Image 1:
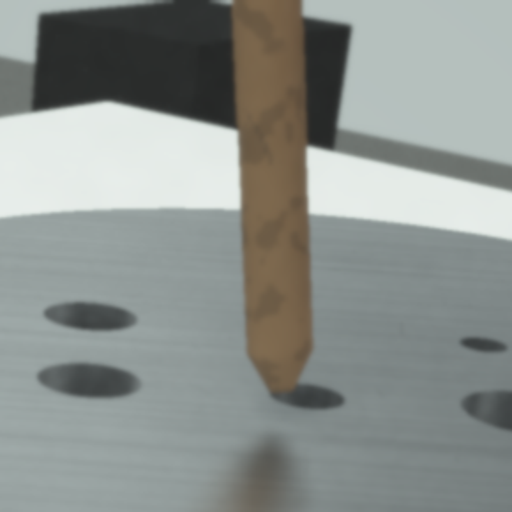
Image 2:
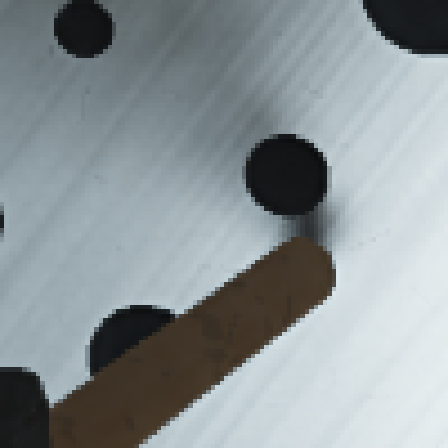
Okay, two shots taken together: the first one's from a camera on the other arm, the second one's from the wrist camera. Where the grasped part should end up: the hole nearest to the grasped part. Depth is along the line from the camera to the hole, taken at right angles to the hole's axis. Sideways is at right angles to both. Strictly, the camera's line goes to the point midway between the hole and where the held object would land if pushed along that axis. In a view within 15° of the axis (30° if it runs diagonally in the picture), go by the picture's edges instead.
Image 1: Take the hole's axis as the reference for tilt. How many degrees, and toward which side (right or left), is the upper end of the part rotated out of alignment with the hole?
10° to the left

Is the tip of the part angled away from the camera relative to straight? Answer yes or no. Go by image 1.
no

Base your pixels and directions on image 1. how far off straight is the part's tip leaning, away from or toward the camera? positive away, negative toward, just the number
-10°

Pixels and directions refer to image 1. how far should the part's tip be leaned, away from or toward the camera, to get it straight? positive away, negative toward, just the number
+10°

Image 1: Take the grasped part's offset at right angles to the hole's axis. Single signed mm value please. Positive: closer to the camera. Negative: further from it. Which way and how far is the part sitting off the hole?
6.1

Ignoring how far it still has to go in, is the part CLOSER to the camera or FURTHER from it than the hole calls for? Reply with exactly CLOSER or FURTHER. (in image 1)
CLOSER

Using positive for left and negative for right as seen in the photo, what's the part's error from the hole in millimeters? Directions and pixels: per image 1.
+2.2 mm
